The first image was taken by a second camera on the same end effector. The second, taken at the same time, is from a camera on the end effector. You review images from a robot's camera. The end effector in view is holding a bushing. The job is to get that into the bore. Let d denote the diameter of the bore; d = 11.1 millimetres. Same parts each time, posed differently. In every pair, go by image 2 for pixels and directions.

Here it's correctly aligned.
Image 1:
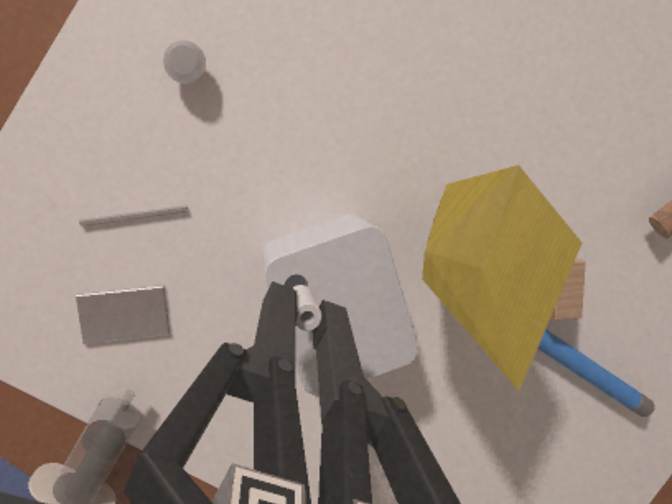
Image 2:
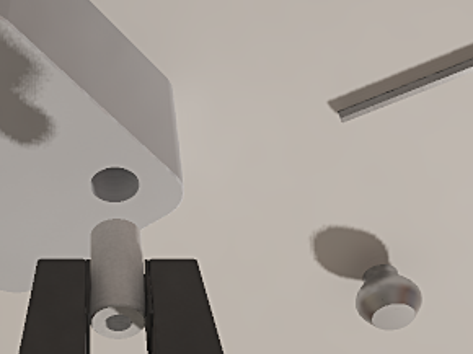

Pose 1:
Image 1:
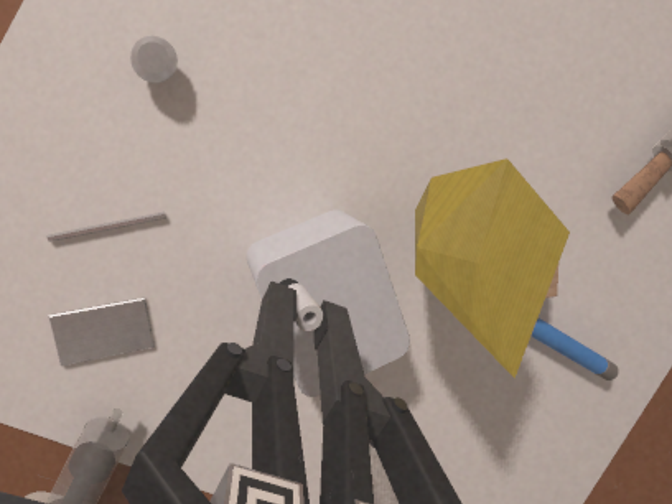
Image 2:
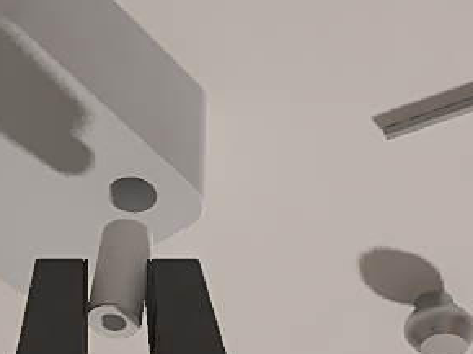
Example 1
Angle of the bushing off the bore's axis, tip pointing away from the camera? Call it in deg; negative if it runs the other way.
0

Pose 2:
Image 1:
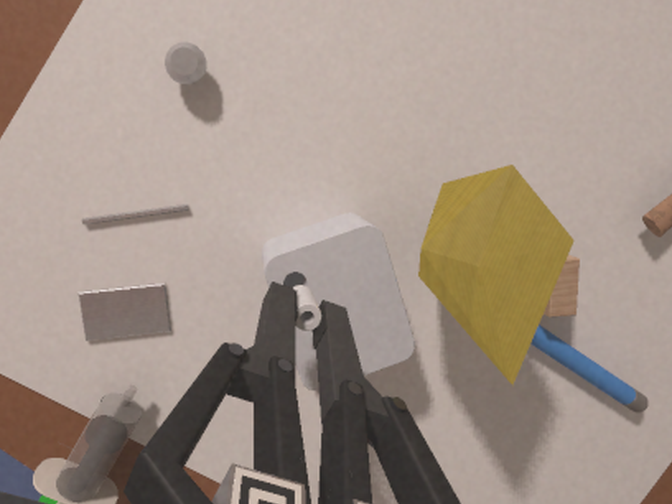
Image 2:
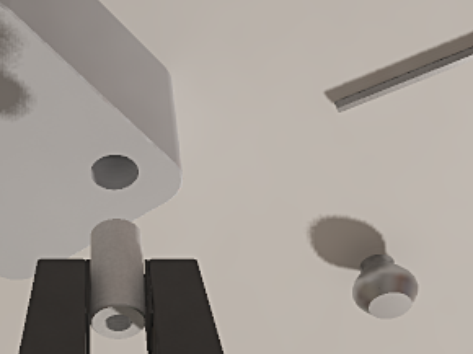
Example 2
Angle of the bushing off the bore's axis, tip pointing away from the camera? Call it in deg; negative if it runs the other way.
0

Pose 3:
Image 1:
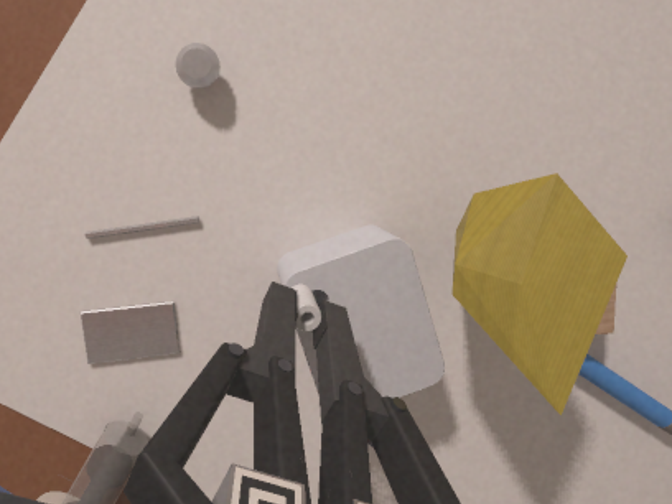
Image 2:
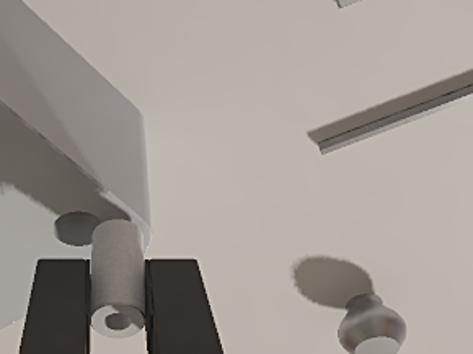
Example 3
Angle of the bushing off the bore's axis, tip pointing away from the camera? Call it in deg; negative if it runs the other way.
+3
